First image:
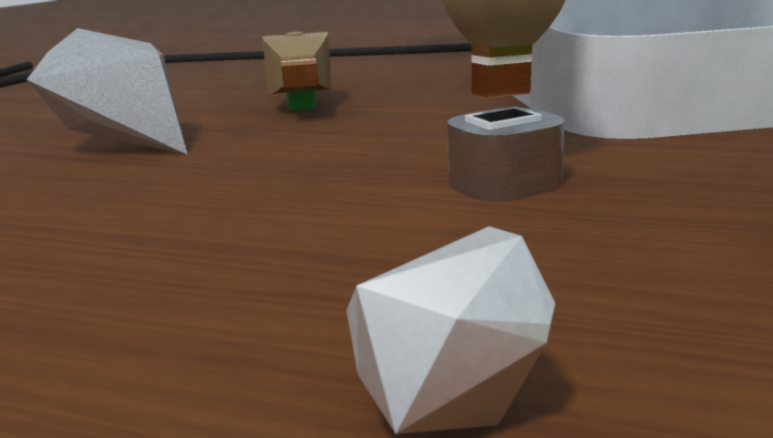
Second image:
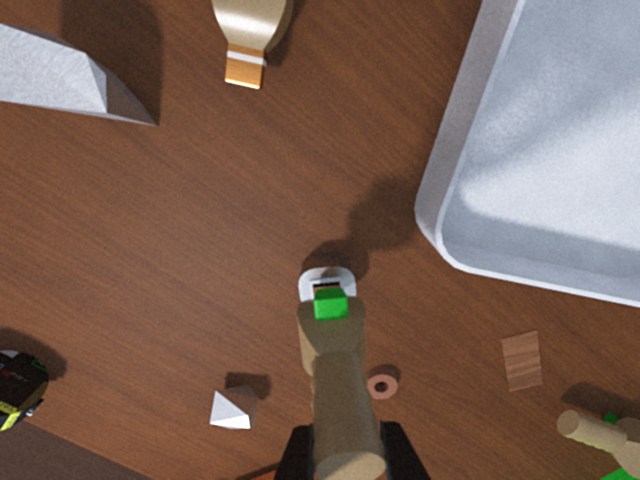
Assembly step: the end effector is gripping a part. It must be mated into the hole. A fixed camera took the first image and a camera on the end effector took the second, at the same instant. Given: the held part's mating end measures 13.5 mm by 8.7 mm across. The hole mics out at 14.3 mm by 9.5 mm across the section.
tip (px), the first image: [500, 93]
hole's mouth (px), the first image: [503, 115]
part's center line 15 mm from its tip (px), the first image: [502, 37]
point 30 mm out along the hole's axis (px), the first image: [503, 1]
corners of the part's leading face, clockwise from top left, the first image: [472, 94], [511, 89], [529, 93], [488, 98]
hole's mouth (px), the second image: [326, 290]
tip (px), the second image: [327, 293]
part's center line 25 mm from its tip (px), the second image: [331, 322]
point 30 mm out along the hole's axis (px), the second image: [328, 326]
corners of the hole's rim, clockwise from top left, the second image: [312, 283], [339, 281], [341, 297], [314, 299]
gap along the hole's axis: 5.6 mm
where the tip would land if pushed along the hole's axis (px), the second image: [327, 288]
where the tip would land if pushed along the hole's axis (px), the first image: [500, 113]
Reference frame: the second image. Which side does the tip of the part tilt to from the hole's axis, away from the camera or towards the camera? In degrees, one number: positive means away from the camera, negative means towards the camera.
1.8
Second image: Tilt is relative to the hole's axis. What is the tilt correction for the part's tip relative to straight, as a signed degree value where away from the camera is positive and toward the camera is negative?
-1.8°
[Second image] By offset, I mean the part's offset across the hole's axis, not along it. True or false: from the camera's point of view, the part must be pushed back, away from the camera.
True
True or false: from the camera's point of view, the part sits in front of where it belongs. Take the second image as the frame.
True
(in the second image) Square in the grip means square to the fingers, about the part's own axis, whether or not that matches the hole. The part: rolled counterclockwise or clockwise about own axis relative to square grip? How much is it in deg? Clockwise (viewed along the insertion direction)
0.1 deg counterclockwise
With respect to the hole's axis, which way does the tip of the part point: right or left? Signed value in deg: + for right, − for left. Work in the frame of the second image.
-2.2
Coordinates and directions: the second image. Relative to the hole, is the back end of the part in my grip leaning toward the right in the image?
Yes
